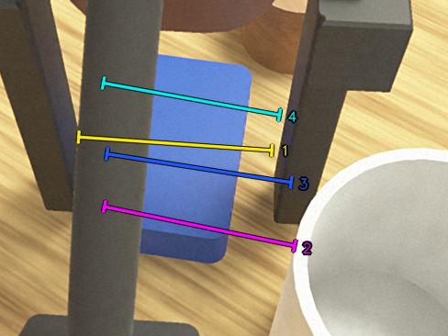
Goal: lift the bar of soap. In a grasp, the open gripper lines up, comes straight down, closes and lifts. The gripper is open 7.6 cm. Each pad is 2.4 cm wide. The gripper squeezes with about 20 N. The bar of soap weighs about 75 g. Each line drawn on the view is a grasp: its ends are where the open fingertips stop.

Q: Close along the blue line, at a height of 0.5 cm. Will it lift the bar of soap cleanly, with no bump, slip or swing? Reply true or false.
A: true
